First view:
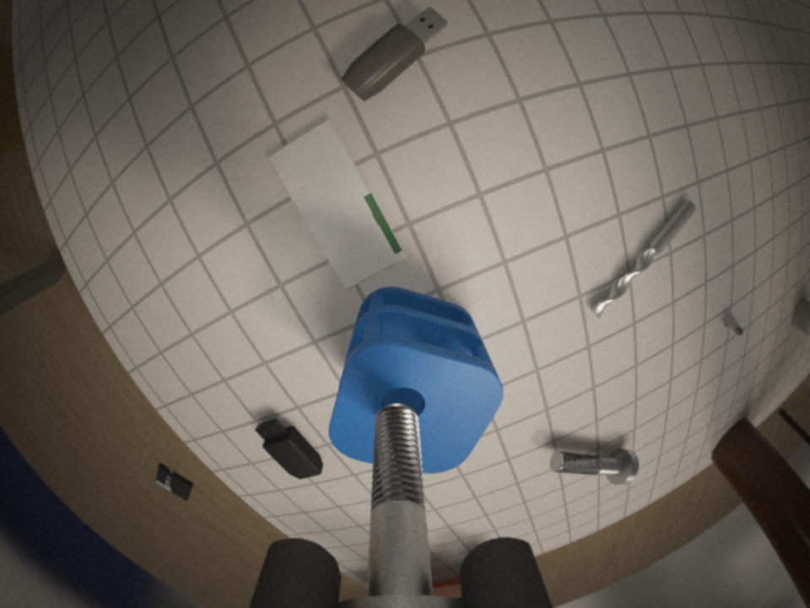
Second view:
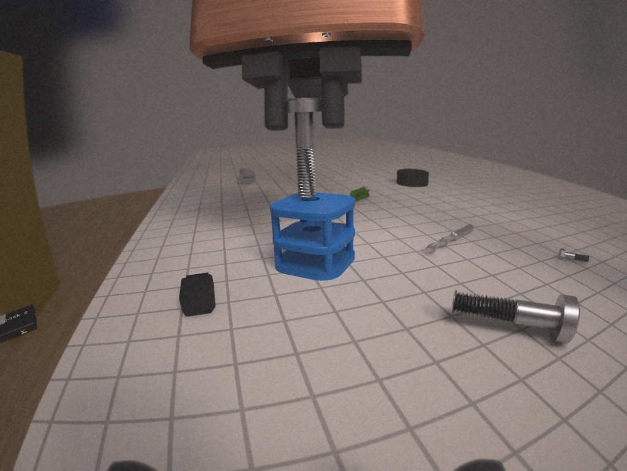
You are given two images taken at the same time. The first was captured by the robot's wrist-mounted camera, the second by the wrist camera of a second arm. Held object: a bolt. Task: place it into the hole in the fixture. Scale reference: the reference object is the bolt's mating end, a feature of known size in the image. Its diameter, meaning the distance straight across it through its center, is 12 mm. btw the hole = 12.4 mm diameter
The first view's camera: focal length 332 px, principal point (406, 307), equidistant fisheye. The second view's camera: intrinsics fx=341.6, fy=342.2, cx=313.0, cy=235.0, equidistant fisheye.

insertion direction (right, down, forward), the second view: [0.04, 0.94, 0.35]
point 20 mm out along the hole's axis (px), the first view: (404, 458)
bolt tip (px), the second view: (306, 196)
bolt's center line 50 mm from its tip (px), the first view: (400, 594)
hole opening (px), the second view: (310, 198)
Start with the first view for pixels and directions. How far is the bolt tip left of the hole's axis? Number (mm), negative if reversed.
2
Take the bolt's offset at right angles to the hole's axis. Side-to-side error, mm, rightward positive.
-2 mm
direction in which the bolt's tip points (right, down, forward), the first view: [-0.03, -0.40, 0.92]
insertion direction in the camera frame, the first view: [-0.02, -0.40, 0.92]
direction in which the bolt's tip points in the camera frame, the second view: [0.03, 0.94, 0.35]
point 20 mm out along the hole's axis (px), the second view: (309, 168)
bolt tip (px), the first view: (396, 418)
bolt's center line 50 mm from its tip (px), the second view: (304, 117)
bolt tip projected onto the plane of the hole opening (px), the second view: (306, 199)
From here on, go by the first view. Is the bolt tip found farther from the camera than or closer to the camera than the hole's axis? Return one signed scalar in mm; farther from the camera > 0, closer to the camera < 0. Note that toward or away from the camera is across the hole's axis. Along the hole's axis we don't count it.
3
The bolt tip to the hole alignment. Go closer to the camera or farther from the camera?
closer
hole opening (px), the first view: (403, 404)
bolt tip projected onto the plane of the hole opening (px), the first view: (396, 412)
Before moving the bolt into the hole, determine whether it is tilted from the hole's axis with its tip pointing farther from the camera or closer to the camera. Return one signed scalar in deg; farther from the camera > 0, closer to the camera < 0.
0
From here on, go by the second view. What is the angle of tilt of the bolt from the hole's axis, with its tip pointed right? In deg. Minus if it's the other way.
-1
